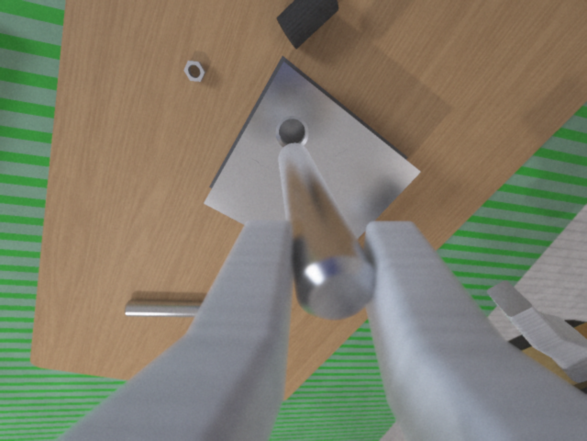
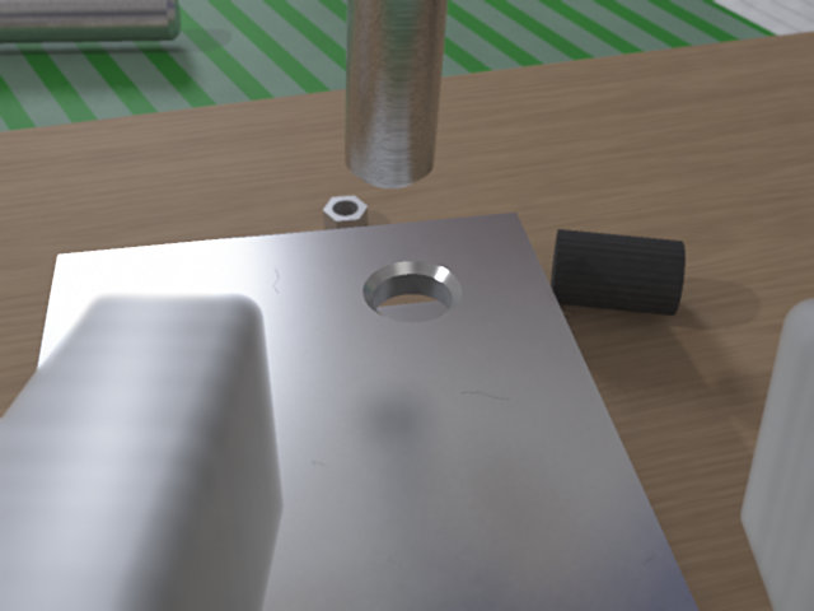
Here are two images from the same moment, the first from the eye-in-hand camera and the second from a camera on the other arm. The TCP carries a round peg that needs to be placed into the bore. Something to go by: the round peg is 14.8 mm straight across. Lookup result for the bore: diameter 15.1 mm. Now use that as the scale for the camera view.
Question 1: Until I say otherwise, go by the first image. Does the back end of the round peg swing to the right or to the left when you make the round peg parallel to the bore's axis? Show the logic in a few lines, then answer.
Tip at [293, 158]
50 mm back along its center line: [308, 201]
If it were straight, that would be at [299, 205]
The difference has a component of 9.1 px to the right
At about 3.25 px/mm, that's 9.1 / 3.25 = 2.8 mm
Its back end leans asin(2.8 / 50) = 3° that way, so its tip points to the left
Final answer: left

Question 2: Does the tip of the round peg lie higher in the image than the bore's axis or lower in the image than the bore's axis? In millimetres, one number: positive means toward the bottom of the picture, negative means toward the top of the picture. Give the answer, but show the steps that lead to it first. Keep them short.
Tip at [293, 158], bore at [292, 133]
Gap along the axis ≈ 28.3 mm
Pushed straight in, it lands at [292, 143]
Its miss has a component of 10.1 px toward the bottom of the picture
Scale that way ≈ 1.83 px/mm
Offset = 10.1 / 1.83 = 5.5 mm
Final answer: 5.5

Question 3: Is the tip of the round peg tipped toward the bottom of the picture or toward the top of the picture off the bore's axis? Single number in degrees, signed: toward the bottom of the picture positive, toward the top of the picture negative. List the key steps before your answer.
Tip at [293, 158]
50 mm back along its center line: [308, 201]
If it were straight, that would be at [299, 205]
The difference has a component of 3.3 px toward the top of the picture
At about 2.93 px/mm, that's 3.3 / 2.93 = 1.1 mm
Its back end leans asin(1.1 / 50) = 1° that way, so its tip points toward the bottom of the picture
Final answer: 1
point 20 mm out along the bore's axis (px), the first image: [293, 142]
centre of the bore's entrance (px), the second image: [412, 290]
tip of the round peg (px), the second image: [388, 170]
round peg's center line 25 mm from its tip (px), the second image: [396, 28]
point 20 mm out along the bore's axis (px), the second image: [412, 200]
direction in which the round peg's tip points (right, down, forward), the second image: [-0.06, 0.76, 0.65]
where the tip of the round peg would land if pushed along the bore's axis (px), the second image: [390, 303]

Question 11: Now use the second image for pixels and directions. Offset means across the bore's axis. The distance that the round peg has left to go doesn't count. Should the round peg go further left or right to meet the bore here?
right

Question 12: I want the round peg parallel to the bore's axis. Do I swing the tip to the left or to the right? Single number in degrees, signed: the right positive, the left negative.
3

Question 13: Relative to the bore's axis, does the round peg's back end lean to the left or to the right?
right

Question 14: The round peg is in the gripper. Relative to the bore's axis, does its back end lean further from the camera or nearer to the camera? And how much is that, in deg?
nearer, 1°
